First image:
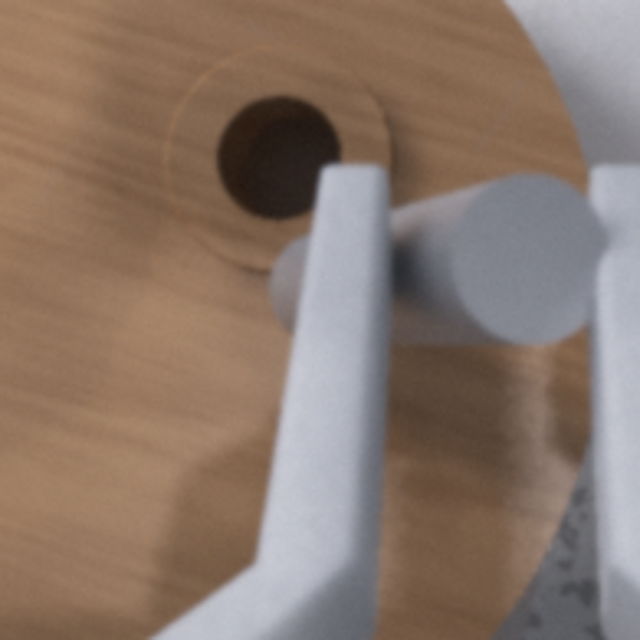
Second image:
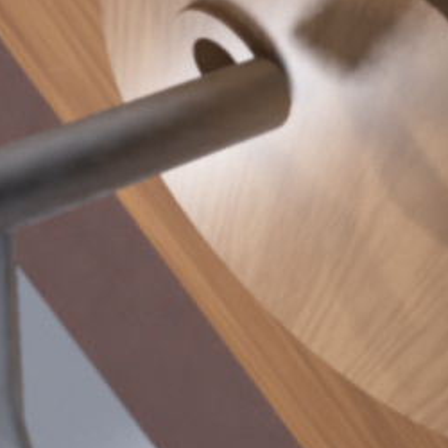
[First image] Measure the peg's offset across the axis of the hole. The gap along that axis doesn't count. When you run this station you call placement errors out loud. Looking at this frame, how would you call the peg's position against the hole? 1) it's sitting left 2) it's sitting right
2

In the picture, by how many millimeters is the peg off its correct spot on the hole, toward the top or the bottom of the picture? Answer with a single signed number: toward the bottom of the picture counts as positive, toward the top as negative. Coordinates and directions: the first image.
+13 mm

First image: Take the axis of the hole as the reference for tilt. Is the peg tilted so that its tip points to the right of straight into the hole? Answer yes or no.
no

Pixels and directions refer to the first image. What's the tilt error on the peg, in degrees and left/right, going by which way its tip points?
18° left
